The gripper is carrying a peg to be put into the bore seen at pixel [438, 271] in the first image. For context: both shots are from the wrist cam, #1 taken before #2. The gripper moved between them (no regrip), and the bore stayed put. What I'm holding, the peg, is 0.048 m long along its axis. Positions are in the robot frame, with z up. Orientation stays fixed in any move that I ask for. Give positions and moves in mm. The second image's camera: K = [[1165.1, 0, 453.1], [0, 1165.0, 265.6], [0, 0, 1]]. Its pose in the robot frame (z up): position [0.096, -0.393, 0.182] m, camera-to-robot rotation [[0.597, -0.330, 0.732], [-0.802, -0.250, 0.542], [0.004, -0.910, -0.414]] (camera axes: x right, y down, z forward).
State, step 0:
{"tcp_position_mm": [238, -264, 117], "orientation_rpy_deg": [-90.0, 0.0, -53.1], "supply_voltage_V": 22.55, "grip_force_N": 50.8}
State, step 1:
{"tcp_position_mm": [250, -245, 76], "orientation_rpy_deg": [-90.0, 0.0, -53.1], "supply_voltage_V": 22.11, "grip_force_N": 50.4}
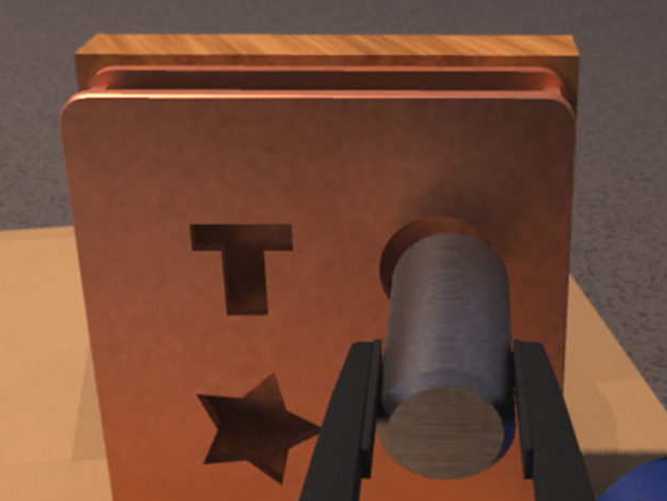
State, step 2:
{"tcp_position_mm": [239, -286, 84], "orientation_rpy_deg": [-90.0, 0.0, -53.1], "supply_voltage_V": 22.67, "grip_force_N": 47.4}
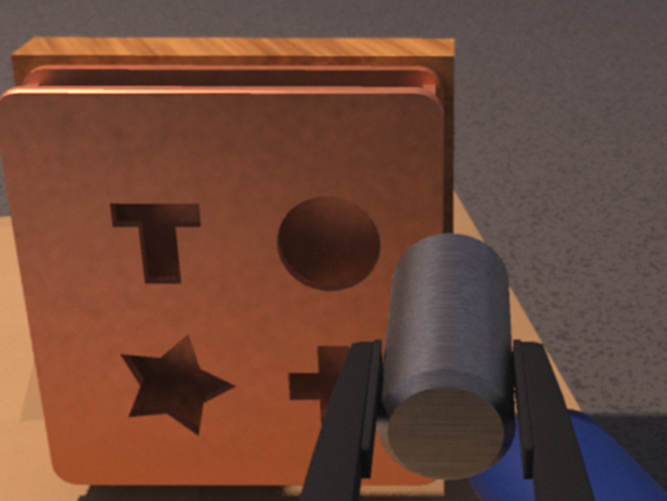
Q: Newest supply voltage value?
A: 22.67 V

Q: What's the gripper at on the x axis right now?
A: 239 mm

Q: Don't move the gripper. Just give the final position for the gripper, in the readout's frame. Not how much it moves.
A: [239, -286, 84]

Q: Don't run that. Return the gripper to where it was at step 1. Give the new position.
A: [250, -245, 76]
